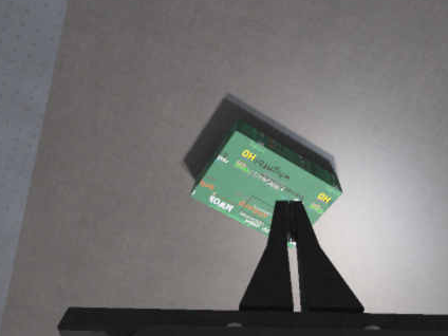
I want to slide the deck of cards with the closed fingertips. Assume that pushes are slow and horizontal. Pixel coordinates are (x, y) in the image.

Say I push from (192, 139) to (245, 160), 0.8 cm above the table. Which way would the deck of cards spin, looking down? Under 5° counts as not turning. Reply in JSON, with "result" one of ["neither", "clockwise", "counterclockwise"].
{"result": "clockwise"}
